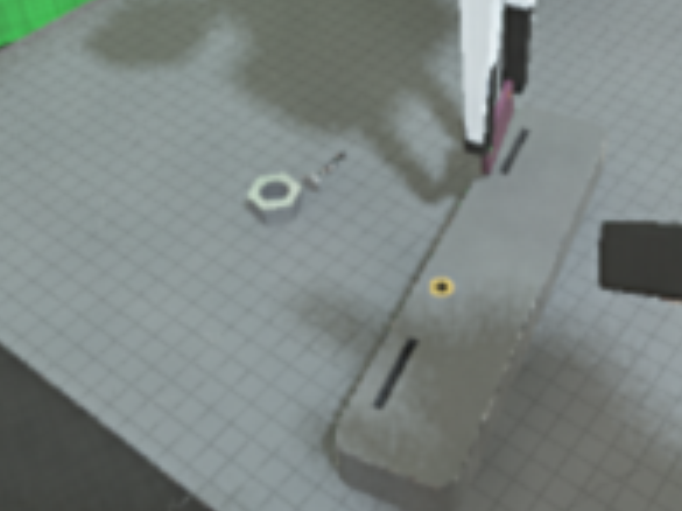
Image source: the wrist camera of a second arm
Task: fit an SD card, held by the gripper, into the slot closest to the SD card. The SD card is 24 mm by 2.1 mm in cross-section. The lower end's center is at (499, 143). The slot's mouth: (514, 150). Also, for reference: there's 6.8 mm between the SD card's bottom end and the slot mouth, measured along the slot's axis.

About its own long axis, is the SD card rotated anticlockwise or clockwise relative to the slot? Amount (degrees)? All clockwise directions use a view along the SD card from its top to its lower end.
0°
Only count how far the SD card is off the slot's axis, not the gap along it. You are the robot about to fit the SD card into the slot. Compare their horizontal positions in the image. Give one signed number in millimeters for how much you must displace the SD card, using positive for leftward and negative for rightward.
-5 mm
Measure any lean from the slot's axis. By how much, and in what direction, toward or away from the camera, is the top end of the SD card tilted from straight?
35° toward the camera
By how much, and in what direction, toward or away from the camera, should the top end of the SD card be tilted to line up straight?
35° away from the camera
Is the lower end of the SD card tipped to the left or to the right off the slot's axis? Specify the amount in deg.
2° right
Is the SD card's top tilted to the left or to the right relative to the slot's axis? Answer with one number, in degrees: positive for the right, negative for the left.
-2
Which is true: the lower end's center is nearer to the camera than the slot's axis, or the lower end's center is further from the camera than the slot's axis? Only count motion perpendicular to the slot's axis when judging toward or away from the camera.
nearer
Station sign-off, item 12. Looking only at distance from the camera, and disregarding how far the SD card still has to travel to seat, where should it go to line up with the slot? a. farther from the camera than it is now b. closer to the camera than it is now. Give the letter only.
a
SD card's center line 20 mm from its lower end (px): (497, 126)
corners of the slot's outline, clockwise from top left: (521, 128), (530, 130), (506, 175), (497, 172)
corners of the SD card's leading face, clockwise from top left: (508, 109), (514, 111), (489, 176), (483, 174)
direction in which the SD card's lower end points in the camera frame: [0.11, 0.27, 0.96]
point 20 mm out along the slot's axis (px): (517, 105)
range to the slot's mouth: 34.5 cm
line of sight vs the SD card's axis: 15°
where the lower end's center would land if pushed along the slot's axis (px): (498, 158)
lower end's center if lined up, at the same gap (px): (515, 135)
